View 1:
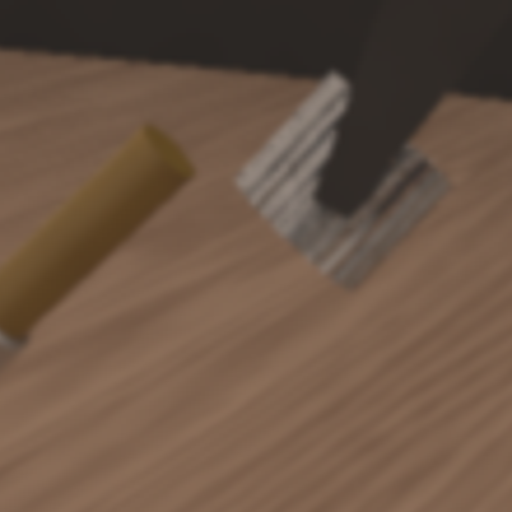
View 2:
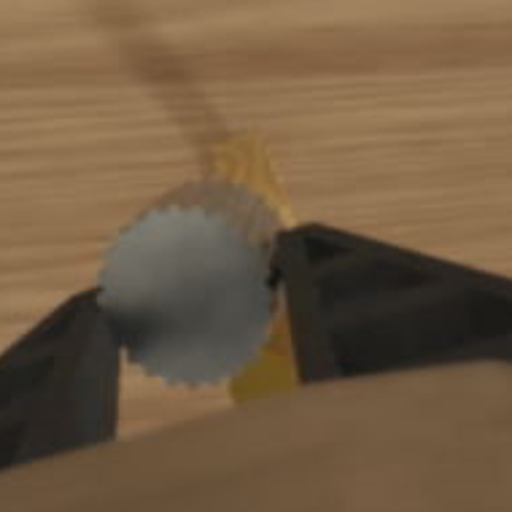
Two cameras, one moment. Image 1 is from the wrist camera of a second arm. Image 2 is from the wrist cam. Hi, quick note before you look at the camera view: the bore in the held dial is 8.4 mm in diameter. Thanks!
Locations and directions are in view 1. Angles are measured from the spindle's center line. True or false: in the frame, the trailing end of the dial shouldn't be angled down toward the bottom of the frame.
False
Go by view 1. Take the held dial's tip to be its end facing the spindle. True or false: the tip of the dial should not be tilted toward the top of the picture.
False
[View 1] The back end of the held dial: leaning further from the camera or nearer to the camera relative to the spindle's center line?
further
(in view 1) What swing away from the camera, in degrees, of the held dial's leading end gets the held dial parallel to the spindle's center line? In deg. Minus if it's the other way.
9
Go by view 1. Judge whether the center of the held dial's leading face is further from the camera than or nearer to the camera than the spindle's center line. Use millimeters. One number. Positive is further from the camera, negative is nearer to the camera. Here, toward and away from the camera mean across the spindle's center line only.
0.9
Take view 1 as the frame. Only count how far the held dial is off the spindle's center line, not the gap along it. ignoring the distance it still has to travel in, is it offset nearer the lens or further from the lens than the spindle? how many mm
further from the lens, 0.9 mm
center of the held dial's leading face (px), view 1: [295, 235]
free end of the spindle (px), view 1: [169, 150]
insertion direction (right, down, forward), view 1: [-0.64, 0.65, 0.41]
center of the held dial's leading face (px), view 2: [215, 253]
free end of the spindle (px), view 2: [262, 385]
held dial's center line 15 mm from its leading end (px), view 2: [186, 293]
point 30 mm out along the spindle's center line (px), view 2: [255, 493]
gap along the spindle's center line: 3.8 mm
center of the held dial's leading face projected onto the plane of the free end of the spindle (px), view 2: [217, 248]
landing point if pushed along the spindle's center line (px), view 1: [271, 257]
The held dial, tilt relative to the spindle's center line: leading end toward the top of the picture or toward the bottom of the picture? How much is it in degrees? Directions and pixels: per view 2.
up, 6°
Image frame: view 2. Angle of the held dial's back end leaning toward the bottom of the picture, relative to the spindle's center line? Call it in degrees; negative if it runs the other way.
6
